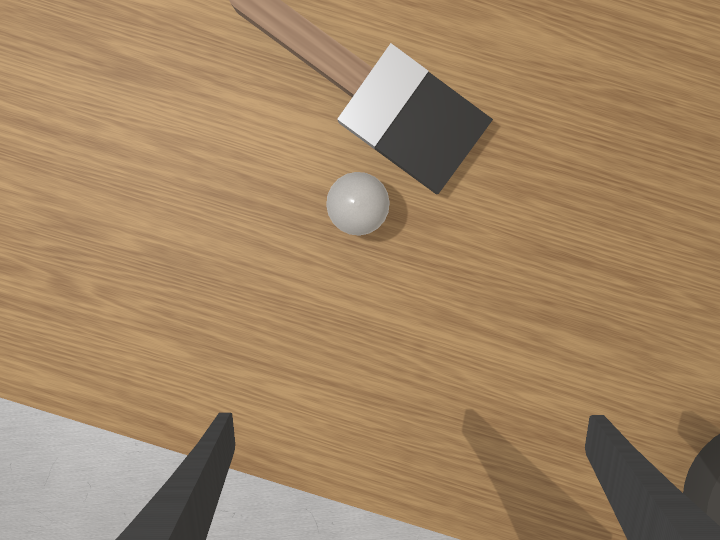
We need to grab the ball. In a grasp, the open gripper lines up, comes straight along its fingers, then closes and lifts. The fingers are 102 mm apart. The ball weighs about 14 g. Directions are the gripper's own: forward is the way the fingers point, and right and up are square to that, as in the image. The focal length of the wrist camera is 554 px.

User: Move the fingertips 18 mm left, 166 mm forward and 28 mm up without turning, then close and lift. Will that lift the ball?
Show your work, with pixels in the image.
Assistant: Open fingertips: (268, 204) and (452, 204)
Their height above the table: 20 mm
Way in: clear.
The fingers overlap it by 15 mm from their tips.
Width at the pads: 34 mm
Once gripped, the pads press on it about 10° from head-on.
Weight: about 14 g
Center of mass: (357, 203)
The pads can hold that.
Answer: Yes.

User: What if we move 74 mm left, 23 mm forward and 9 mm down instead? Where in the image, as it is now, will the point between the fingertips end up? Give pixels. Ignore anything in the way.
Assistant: (185, 409)

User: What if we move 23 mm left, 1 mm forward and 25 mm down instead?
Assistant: (331, 496)
